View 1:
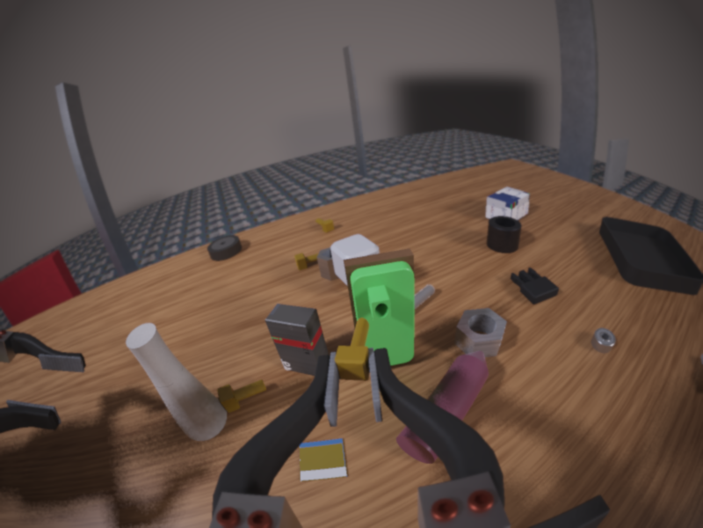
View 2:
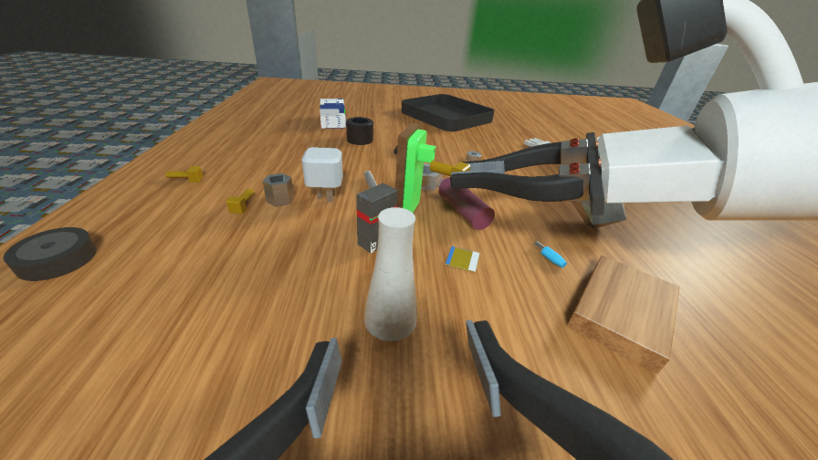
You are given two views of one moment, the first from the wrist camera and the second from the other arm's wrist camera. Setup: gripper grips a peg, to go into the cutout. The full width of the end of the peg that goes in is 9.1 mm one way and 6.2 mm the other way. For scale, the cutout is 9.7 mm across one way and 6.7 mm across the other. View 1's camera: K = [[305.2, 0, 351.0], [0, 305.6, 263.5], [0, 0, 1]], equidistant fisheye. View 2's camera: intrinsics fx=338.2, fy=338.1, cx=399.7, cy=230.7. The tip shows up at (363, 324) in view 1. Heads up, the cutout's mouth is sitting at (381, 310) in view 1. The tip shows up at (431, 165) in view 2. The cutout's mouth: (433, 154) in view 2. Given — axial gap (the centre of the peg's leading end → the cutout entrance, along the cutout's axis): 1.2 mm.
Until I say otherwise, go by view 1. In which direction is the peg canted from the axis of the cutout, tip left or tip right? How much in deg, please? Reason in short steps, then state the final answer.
Tip at (363, 324)
30 mm back along its center line: (352, 368)
If it were straight, that would be at (373, 370)
The difference has a component of 19.8 px left
At about 2.36 px/mm, that's 19.8 / 2.36 = 8.4 mm
Its rear end leans asin(8.4 / 30) = 16° that way, so its tip points right
Answer: right, 16°

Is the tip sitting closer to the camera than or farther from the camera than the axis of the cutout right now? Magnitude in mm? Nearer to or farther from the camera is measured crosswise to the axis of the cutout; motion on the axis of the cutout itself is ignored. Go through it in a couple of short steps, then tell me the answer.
View 1: tip at (363, 324), cutout at (381, 310)
View 2: tip at (431, 165), cutout at (433, 154)
Let g be the gap along the axis, d the offset away from view 1's camera, and s the offset to the right in view 1
s ≈ -10.5 mm
In view 1 it looks 3.9 mm out along the axis: 0.66 g + 0.75 d + 0.04 s = 3.9
In view 2 it looks -0.1 mm out along the axis: 0.98 g + 0.09 d + 0.16 s = -0.1
Solving: g = 1.2 mm, d = 4.7 mm
Answer: farther, 4.7 mm

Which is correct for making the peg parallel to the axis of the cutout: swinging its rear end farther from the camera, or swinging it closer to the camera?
farther
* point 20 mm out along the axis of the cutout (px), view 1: (390, 339)
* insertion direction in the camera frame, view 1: [-0.11, -0.51, 0.85]
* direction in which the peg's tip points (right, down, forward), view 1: [0.19, -0.47, 0.86]
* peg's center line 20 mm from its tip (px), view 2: (452, 171)
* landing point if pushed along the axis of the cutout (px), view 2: (429, 165)
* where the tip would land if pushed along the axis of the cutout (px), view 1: (362, 322)

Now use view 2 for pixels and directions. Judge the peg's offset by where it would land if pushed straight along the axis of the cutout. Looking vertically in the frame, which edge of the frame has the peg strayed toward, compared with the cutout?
The bottom edge
